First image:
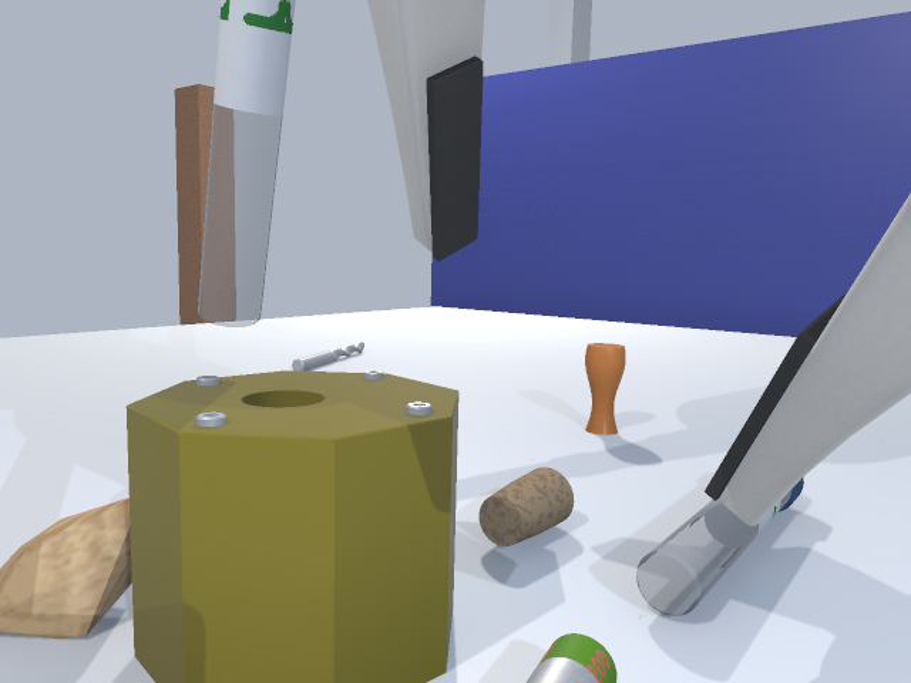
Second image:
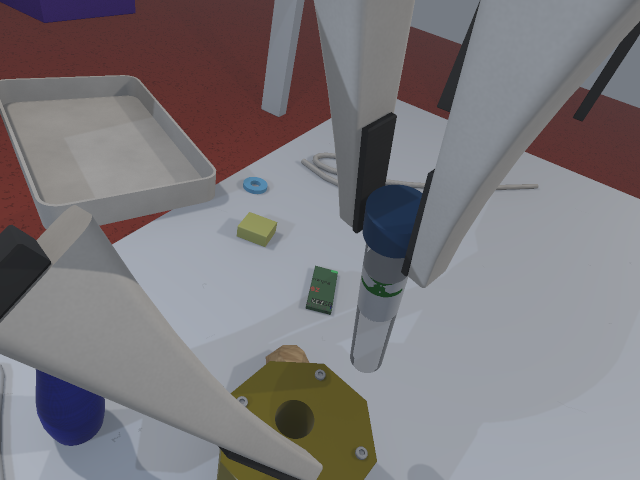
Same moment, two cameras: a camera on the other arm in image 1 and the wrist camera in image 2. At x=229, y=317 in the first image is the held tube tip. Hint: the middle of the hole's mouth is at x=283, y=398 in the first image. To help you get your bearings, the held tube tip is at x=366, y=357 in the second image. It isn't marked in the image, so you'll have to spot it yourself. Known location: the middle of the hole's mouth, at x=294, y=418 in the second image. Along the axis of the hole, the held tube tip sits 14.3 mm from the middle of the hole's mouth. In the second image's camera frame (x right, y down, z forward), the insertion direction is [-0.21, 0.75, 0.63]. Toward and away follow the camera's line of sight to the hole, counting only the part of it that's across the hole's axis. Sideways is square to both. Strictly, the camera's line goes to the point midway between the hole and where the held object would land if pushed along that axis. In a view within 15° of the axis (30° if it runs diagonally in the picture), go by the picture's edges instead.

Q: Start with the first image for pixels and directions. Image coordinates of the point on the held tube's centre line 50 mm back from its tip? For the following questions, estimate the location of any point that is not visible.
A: x=247, y=127
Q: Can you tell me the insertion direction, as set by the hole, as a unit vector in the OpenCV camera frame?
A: [-0.03, 0.99, 0.13]
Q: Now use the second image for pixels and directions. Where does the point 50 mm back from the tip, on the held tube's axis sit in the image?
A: x=377, y=308
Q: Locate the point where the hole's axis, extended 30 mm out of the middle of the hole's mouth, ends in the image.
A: x=307, y=384
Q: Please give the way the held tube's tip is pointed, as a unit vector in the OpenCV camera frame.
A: [0.00, 0.62, 0.79]
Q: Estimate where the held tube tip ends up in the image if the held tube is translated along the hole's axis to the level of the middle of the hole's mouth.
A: x=358, y=373
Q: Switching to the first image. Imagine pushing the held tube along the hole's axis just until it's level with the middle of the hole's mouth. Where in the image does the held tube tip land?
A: x=230, y=369
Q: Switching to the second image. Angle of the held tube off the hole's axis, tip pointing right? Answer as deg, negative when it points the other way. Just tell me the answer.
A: 6
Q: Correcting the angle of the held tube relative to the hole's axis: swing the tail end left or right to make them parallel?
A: Right
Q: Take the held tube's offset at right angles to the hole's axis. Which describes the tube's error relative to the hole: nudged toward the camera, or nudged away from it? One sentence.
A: It's nudged away from the camera.
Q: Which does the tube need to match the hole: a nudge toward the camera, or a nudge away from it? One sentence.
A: It needs a nudge toward the camera.
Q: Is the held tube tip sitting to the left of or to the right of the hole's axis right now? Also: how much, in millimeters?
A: Right, 19.5 mm
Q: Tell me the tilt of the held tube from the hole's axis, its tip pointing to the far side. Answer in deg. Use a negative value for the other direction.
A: 15
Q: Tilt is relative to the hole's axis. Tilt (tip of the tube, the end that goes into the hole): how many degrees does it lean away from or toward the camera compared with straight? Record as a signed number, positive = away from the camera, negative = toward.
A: 15°
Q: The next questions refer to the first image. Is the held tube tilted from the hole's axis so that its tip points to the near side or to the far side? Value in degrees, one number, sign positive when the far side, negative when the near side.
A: 15
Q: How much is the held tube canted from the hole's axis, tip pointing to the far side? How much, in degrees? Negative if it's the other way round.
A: 15
